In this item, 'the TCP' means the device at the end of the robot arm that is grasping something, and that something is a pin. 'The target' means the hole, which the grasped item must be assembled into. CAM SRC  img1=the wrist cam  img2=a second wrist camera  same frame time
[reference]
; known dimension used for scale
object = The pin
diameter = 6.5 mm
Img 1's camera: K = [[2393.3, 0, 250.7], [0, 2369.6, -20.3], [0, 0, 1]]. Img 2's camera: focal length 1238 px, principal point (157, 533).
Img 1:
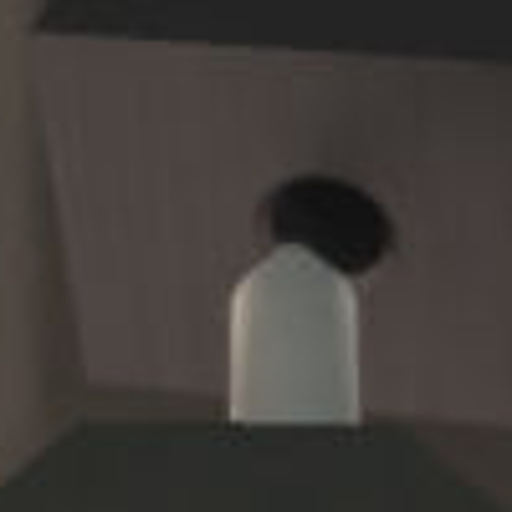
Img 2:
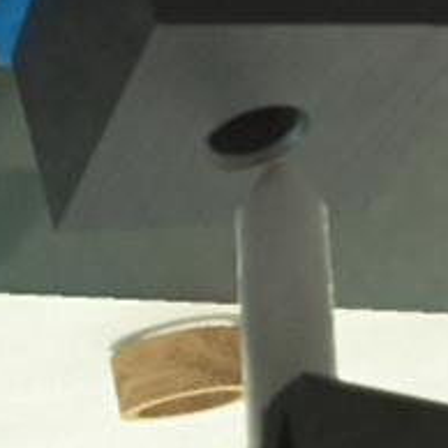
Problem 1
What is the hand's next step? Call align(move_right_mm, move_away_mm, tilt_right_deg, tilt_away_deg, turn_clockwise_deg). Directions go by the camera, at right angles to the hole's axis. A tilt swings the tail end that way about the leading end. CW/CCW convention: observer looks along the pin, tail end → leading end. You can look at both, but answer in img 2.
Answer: align(-0.9, -0.8, 11, 11, 0)
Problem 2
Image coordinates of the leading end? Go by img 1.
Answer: (293, 258)
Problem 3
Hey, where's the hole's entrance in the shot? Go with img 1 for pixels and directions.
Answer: (325, 235)
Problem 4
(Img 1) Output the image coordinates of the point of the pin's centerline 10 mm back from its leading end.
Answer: (295, 385)
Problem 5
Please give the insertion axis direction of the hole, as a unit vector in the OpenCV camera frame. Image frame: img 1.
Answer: [0.27, -0.51, 0.82]
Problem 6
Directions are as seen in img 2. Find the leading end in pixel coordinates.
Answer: (278, 170)
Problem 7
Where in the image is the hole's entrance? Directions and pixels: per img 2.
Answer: (255, 139)
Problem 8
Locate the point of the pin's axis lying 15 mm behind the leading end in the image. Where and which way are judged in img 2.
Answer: (289, 353)
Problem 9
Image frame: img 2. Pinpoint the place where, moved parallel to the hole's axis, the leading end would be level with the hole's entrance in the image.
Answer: (268, 140)
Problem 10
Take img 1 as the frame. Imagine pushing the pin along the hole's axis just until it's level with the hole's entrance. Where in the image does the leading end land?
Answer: (304, 231)
